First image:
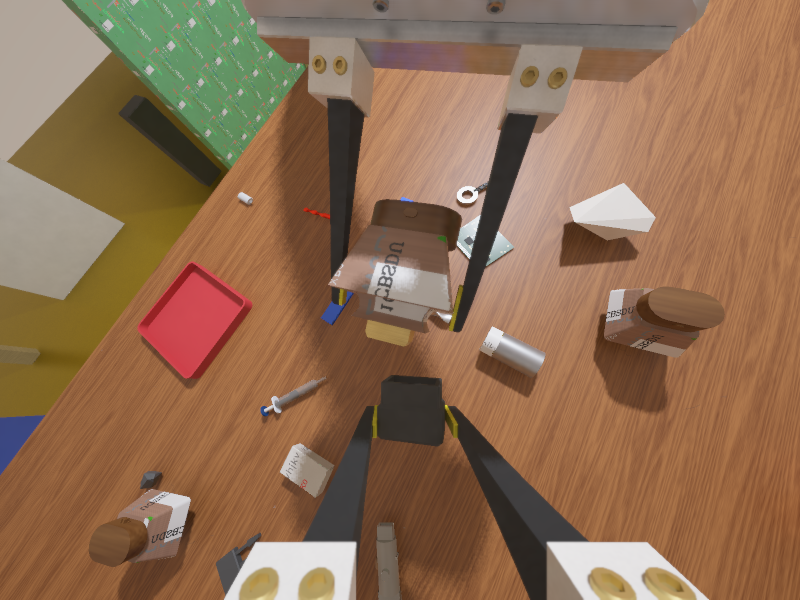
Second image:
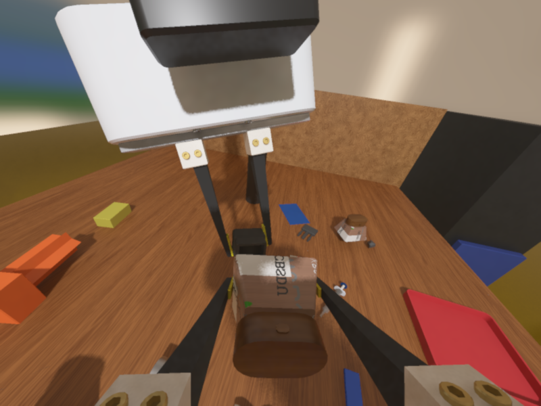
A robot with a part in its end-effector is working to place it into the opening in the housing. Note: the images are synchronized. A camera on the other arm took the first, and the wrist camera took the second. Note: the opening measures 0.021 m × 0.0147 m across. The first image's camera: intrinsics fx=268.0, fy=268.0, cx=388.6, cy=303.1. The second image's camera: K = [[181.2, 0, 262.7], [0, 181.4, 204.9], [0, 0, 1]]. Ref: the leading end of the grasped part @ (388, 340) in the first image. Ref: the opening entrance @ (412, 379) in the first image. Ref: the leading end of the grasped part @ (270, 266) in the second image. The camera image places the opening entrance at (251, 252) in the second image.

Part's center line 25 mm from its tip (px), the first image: (400, 290)
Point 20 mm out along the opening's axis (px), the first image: (413, 336)
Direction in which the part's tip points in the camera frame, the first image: [-0.22, 0.98, -0.02]
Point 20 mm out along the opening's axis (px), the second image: (256, 269)
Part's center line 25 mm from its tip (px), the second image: (273, 292)
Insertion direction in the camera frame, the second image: [-0.24, -0.37, 0.90]
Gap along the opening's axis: 17.3 mm
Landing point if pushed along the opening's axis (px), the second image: (265, 253)
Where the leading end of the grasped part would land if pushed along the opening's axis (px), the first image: (387, 377)
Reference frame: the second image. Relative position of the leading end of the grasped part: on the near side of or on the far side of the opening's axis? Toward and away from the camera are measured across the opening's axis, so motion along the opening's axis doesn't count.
Far side
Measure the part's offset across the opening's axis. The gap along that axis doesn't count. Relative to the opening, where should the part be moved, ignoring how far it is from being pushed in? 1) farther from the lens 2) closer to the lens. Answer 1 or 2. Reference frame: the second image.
2
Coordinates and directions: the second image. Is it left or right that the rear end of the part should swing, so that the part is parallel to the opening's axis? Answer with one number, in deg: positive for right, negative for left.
11
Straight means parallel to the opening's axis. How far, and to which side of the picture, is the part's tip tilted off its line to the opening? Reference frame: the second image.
11° to the right
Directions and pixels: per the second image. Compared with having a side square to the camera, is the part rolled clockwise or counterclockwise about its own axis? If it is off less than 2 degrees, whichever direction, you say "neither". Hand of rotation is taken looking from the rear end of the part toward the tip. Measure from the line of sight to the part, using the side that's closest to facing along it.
Clockwise
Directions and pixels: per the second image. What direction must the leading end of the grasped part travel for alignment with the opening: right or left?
Left
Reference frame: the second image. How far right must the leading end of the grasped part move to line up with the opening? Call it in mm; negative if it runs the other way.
-11.0
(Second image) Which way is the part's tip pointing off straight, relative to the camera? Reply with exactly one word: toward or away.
away
